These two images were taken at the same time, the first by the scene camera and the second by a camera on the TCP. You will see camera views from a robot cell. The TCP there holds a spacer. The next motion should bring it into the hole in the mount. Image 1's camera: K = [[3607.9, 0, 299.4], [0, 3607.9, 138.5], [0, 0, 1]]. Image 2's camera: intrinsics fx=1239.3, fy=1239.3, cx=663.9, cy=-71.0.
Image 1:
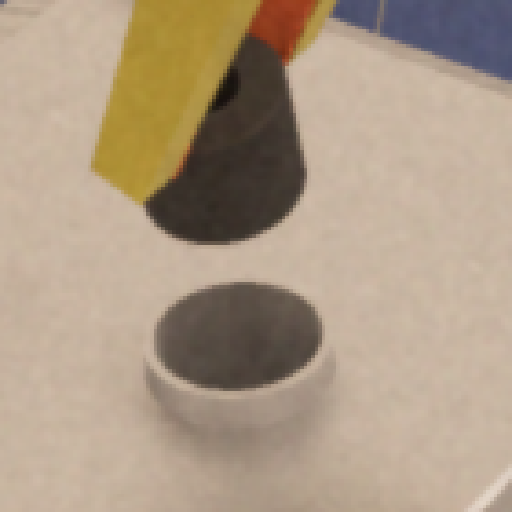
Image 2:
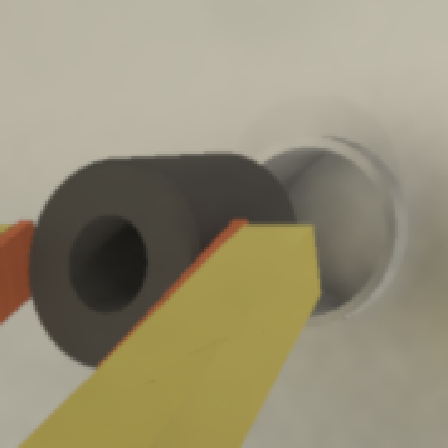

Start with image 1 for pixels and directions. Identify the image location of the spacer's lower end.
(223, 182)

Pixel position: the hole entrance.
(237, 335)

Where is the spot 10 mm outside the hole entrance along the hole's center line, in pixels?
(232, 266)

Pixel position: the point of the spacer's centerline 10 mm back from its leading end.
(209, 120)

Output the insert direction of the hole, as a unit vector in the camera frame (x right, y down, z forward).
[0.05, 0.80, 0.59]

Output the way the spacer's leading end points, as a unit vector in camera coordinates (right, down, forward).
[0.14, 0.68, 0.73]

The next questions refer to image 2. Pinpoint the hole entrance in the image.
(305, 231)

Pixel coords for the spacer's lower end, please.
(218, 245)

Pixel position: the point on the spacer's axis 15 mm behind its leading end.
(111, 263)

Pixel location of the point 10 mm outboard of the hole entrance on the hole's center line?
(270, 237)

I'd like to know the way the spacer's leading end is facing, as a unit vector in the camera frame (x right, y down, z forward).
[0.29, 0.14, 0.95]

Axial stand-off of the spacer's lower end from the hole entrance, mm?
22 mm

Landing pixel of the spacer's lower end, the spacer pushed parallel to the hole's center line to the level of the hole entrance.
(302, 230)

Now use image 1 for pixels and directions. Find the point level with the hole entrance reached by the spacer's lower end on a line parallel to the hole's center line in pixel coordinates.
(236, 336)

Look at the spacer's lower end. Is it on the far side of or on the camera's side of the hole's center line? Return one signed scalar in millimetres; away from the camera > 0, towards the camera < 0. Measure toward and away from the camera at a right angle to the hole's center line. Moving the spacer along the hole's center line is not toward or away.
0

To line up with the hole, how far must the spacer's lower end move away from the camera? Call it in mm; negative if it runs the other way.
0

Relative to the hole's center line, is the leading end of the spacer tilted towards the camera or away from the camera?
away

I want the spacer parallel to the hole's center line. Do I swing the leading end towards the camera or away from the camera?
towards

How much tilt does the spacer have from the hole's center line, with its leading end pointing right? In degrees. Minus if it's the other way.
6
